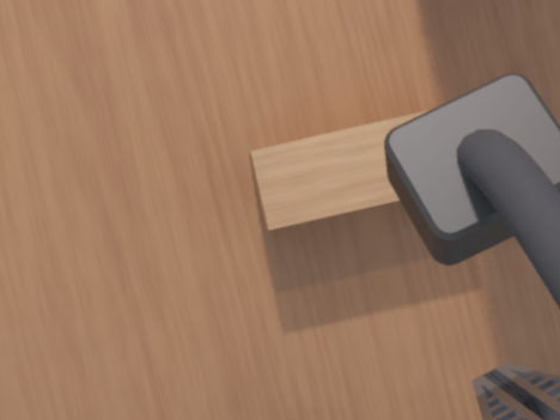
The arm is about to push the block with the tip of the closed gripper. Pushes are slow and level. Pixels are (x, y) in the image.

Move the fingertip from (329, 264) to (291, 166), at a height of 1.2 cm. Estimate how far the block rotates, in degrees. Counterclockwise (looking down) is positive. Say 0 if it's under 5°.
-33
